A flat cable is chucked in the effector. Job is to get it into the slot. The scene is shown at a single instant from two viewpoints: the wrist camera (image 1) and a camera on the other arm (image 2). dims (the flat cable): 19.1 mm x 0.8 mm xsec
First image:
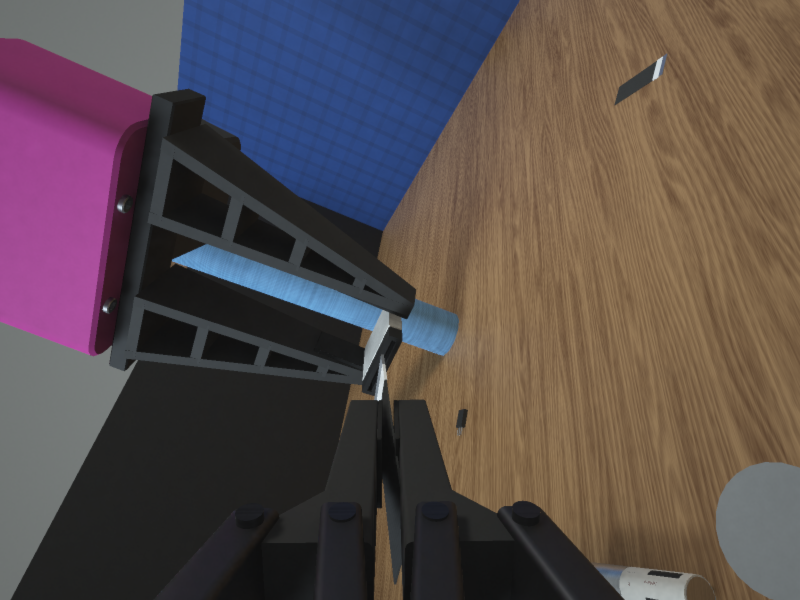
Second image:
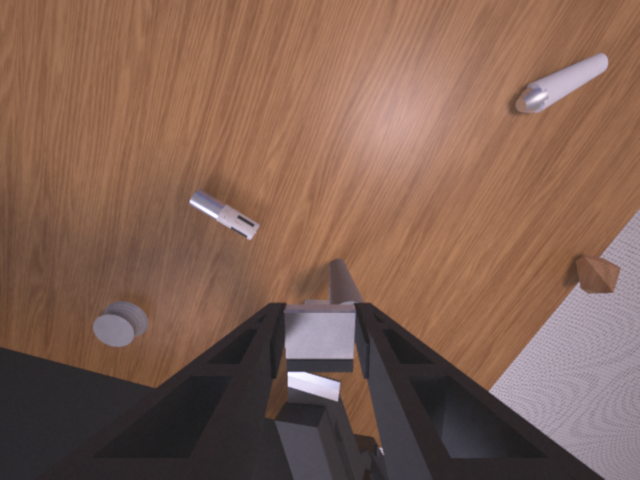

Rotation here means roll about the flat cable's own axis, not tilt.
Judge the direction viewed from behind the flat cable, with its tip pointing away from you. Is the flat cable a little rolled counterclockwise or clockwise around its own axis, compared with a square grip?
clockwise
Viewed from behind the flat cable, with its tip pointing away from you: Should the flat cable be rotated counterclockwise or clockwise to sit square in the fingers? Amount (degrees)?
7 degrees counterclockwise
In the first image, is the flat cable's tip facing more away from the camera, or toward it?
away
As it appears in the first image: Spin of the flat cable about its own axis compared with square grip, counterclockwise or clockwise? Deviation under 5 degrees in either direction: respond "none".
clockwise
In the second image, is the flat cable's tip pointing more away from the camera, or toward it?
toward
